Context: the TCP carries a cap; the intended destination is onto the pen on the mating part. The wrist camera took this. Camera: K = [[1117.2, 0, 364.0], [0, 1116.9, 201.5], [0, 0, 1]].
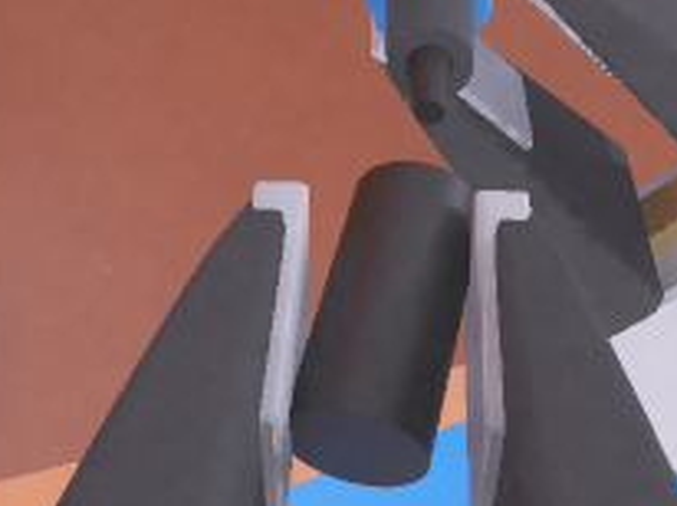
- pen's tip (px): [429, 113]
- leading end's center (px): [419, 203]
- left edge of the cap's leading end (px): [355, 193]
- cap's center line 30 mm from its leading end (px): [362, 419]
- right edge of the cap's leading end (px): [484, 213]
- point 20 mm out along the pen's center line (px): [429, 218]
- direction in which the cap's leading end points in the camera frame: [0.23, -0.75, 0.62]
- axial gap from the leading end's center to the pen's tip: 12.0 mm
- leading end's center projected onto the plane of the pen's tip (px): [419, 142]
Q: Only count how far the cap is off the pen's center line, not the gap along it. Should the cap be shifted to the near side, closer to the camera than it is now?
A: Yes
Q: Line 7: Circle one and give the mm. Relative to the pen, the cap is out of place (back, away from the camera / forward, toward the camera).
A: Back, away from the camera, 4.7 mm
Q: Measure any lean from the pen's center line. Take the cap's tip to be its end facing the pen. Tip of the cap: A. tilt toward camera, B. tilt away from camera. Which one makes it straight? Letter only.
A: B
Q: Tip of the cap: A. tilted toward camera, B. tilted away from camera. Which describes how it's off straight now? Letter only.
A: A
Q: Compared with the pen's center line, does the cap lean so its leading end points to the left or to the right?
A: right
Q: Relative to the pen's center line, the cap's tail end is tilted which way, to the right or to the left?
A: left
